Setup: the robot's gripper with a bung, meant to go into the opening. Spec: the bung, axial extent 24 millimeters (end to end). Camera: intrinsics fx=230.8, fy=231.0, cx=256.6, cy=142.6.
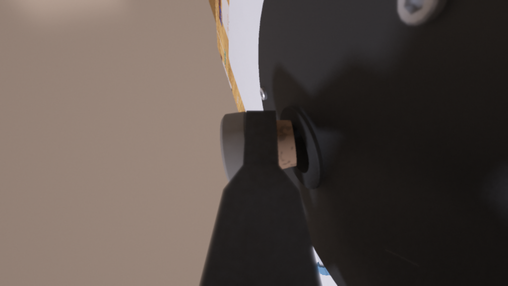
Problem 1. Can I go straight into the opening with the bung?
Not yet. Swing the bung's back end 10 degrees down in the image and 14 degrees closer to the camera, pivoting on its leading end. Move the bung 2.4 mm down in the image and 5.9 mm farther from the camera. Then guide it straight in.
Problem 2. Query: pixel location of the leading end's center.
x=292, y=142
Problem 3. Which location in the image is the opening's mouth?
x=296, y=148
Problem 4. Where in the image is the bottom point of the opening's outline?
x=304, y=173
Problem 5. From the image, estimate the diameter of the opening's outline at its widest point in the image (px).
52
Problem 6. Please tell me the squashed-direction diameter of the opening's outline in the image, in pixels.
17
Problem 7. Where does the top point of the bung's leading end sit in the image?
x=289, y=120
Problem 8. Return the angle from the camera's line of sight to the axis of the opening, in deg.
71
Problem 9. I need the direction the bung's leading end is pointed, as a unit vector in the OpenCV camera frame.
[0.99, -0.12, -0.08]
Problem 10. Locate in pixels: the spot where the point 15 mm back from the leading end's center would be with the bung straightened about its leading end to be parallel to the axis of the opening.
x=254, y=154
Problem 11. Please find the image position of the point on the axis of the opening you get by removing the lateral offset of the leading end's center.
x=290, y=150
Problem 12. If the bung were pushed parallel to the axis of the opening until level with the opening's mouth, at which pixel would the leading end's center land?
x=299, y=140
